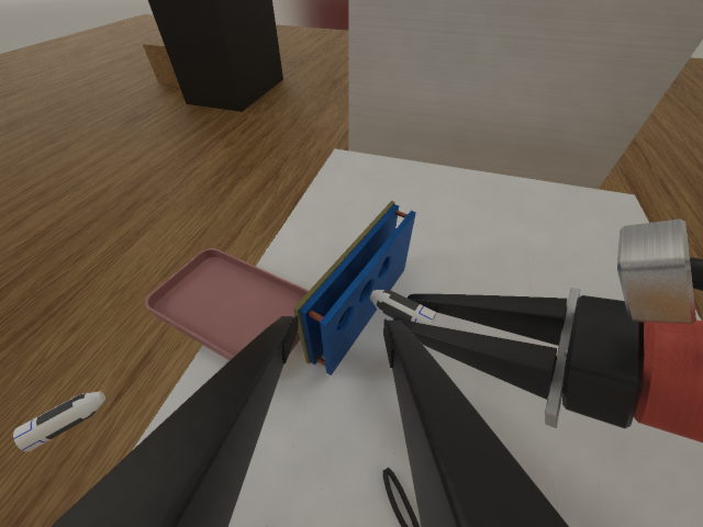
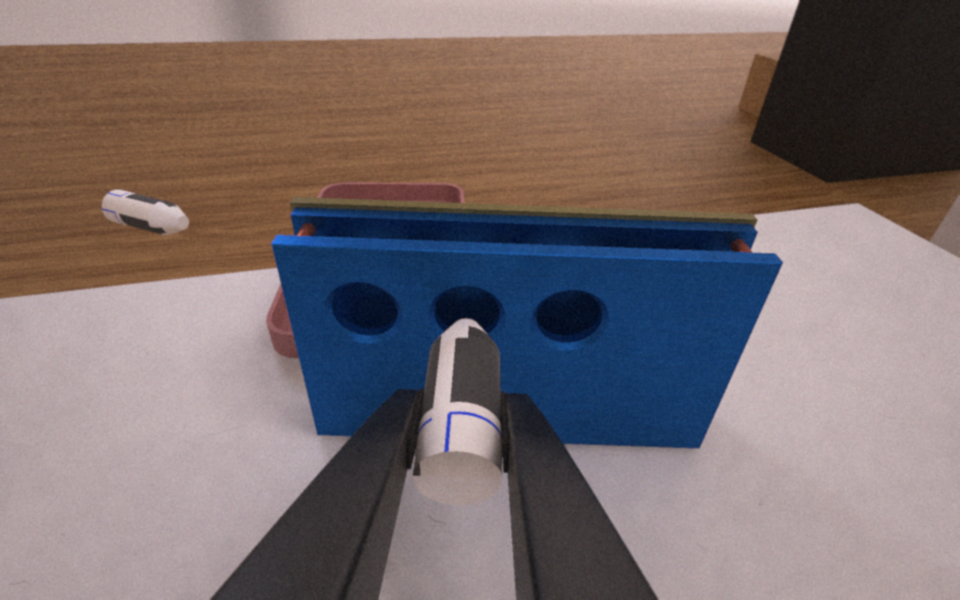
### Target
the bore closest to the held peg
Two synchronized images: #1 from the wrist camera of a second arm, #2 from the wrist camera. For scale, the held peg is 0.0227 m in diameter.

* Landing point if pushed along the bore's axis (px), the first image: [366, 291]
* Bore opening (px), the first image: [366, 291]
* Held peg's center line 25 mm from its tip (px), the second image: [463, 382]
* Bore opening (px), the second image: [466, 317]

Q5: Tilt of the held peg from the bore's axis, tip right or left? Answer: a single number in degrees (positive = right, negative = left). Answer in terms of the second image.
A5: 0

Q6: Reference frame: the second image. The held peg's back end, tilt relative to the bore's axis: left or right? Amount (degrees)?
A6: 0 degrees
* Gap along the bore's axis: 6.3 mm
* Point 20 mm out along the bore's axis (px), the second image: [464, 356]
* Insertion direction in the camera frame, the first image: [-0.84, -0.40, 0.36]
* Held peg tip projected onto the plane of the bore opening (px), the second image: [467, 317]
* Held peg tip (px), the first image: [372, 294]
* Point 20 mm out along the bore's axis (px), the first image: [385, 301]
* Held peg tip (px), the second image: [466, 329]
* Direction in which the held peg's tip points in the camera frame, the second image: [0.02, -0.60, 0.80]
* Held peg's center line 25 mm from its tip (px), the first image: [396, 306]

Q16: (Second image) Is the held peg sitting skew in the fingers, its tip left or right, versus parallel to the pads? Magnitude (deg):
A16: 0 degrees
